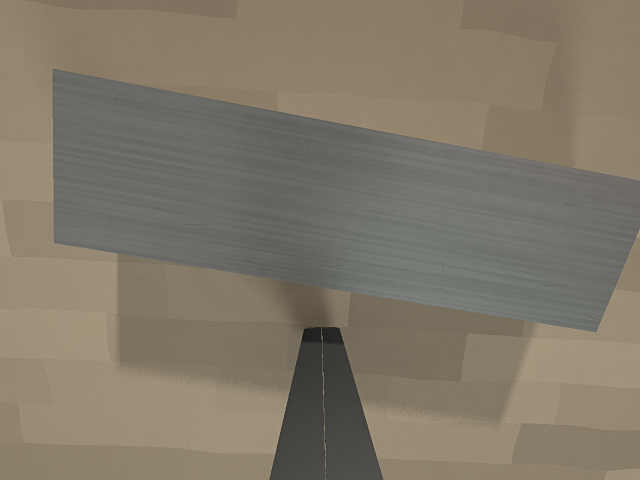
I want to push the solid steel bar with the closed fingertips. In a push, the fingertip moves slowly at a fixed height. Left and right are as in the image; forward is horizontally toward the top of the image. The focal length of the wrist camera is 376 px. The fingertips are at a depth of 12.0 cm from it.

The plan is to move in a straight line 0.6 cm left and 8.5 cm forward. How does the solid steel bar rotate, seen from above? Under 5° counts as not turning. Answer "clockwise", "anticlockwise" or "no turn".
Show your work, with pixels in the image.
The push goes from [322, 339] to [300, 45].
In the image, it goes mostly up.
The center of mass is at [347, 203]. Projected to the push's height, it's at [344, 198].
The push's line passes left of the center of mass.
Pushing up, left of the center of mass, turns it clockwise.
Answer: clockwise
